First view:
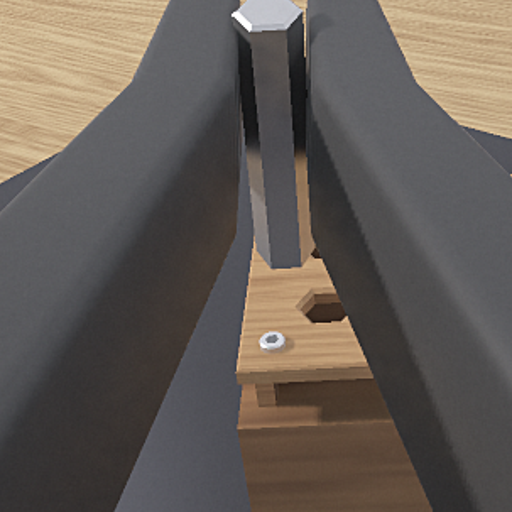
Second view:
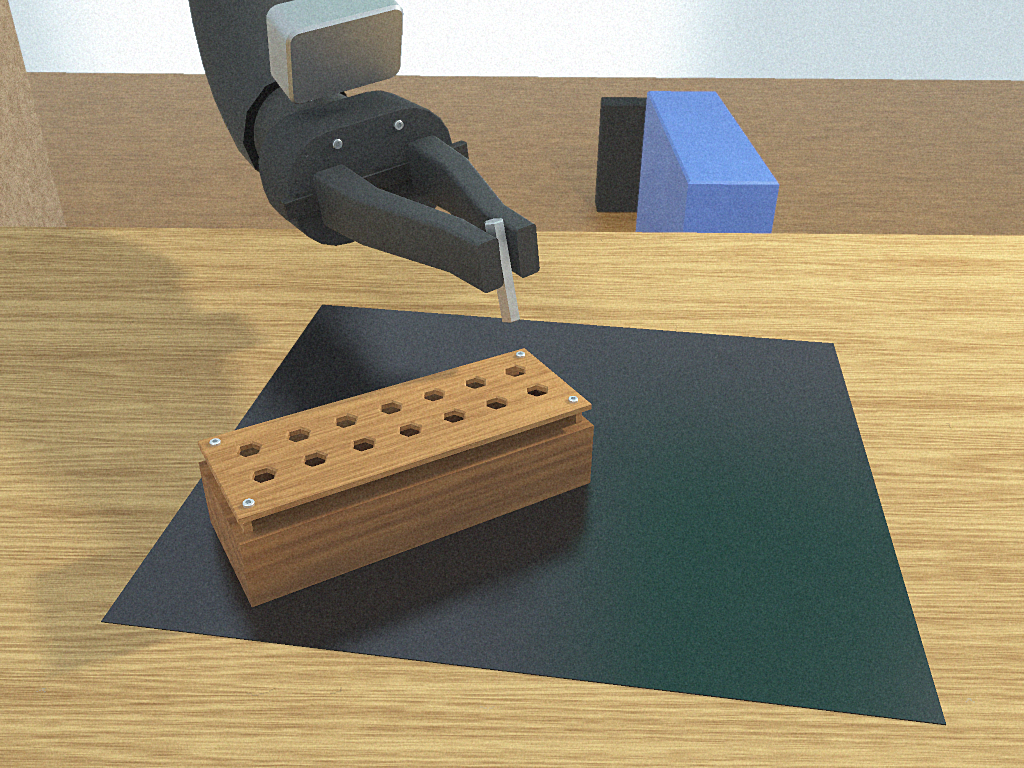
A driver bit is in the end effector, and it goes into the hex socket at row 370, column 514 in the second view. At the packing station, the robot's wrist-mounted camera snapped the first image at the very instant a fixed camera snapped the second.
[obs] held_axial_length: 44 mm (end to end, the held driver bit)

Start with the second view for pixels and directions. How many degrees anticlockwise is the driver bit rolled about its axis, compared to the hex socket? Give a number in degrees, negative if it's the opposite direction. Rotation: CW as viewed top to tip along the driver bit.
3
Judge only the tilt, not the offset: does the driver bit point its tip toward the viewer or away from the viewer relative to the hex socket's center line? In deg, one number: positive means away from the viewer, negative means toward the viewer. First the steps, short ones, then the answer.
If it were straight, the driver bit would be seen about 62° from end-on
It's seen about 72° from end-on
Its top leans 72 - 62 = 10° away from the viewer, so its tip points toward the viewer
Answer: -10
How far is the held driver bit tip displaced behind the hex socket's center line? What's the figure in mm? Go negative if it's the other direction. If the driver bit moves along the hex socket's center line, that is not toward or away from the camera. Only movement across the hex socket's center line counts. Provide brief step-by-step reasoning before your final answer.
The second view: tip at (511, 320), hex socket at (514, 370)
The first view: tip at (285, 251), hex socket at (326, 304)
Let g be the gap along the axis, d the offset away from the second view's camera, and s the offset to the right in the second view
s ≈ -1.8 mm
In the second view it looks 21.8 mm out along the axis: 0.86 g + 0.51 d = 21.8
In the first view it looks 8.4 mm out along the axis: 0.79 g - 0.49 d + 0.35 s = 8.4
Solving: g = 18.5 mm, d = 11.5 mm
Answer: 11.5
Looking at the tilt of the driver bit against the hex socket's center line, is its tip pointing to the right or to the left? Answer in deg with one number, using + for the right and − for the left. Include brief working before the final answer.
Tip at (511, 320)
30 mm back along its center line: (499, 253)
If it were straight, that would be at (511, 256)
The difference has a component of 12.4 px to the left
At about 2.39 px/mm, that's 12.4 / 2.39 = 5.2 mm
Its top leans asin(5.2 / 30) = 10° that way, so its tip points to the right
Answer: 10
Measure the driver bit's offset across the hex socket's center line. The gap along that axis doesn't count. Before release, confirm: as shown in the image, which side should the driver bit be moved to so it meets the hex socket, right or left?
Right
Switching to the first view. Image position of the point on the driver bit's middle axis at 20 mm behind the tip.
(278, 152)
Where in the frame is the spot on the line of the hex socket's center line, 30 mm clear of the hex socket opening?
(308, 147)
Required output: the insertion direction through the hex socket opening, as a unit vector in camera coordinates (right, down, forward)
[0.12, 0.91, 0.39]
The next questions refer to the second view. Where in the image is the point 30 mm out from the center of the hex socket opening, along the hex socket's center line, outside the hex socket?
(515, 308)
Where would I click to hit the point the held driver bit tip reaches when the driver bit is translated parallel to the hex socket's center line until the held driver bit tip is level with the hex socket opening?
(510, 357)
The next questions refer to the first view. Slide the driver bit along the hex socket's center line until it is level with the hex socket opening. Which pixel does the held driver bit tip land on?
(298, 349)
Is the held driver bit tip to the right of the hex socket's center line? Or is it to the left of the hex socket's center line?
left
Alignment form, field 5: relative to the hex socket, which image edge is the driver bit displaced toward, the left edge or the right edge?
Left edge
